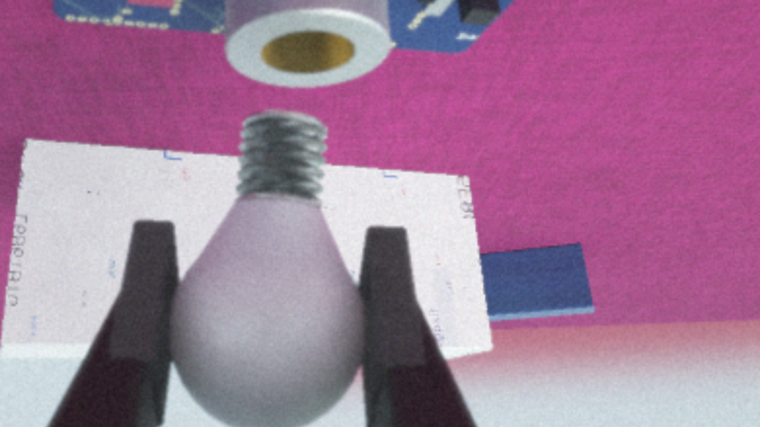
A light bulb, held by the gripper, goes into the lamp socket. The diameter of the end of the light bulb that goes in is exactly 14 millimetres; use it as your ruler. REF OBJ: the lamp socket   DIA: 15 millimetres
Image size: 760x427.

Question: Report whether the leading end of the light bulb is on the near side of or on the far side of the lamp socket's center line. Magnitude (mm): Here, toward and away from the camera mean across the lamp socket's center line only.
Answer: 7.1 mm to the far side
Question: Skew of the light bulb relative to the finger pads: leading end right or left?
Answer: right
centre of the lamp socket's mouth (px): (308, 53)
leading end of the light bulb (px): (285, 123)
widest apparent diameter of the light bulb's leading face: 84 px
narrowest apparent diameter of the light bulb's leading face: 27 px
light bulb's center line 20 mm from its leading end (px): (274, 249)
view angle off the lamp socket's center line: 63°
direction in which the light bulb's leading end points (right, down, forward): [0.08, -0.92, 0.38]
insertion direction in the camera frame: [-0.03, -0.90, 0.43]
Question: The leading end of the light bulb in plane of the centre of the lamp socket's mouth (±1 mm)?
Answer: no
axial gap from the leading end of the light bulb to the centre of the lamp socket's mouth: 8.8 mm
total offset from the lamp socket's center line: 8.2 mm
